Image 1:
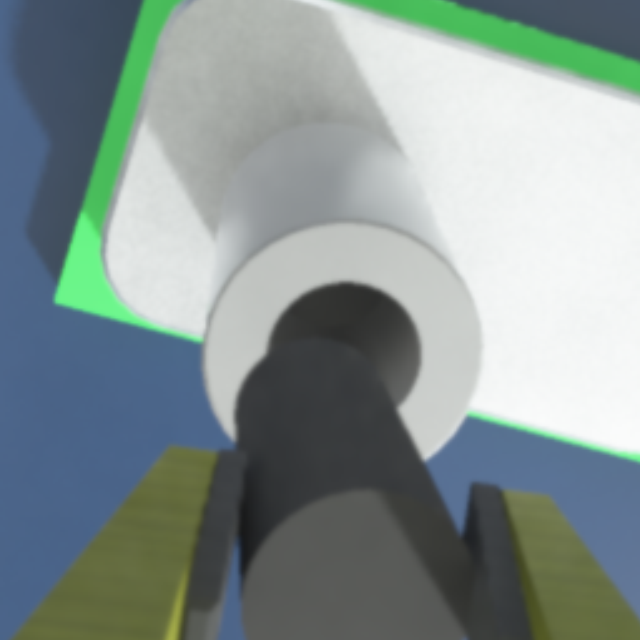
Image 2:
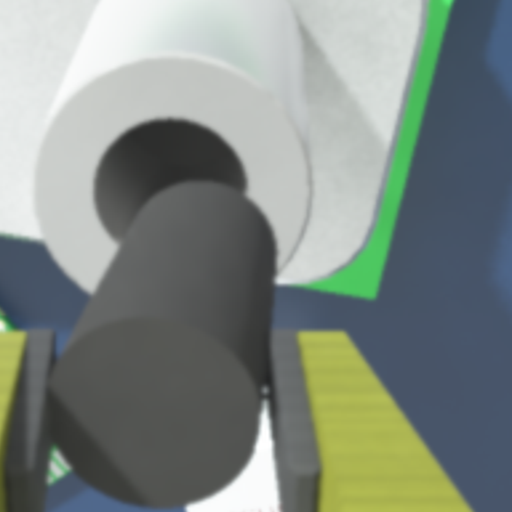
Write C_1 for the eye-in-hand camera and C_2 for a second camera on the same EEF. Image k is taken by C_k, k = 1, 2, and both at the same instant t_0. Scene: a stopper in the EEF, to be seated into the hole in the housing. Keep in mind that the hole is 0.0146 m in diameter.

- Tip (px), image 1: (311, 411)
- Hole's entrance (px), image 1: (344, 356)
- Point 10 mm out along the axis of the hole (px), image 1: (350, 398)
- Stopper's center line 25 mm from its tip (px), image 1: (351, 566)
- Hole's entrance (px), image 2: (170, 193)
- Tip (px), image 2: (202, 253)
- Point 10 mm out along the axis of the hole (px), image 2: (163, 232)
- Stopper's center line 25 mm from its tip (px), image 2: (160, 387)
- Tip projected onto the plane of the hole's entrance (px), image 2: (208, 195)
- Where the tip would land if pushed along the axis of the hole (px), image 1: (306, 351)
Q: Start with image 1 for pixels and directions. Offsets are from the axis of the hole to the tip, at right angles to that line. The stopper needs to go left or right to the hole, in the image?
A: Right
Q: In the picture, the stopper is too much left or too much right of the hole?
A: Too much left
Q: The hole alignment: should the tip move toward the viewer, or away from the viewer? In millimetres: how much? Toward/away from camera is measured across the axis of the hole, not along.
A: Away, 1 mm
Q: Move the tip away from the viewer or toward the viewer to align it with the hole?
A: Away
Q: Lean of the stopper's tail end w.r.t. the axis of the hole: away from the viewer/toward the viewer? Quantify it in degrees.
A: Away, 1°
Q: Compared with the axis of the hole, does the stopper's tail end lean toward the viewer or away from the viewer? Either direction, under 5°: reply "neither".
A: neither
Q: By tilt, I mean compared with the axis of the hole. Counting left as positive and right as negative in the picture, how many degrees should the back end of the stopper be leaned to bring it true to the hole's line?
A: 4°
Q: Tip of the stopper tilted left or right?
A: Left
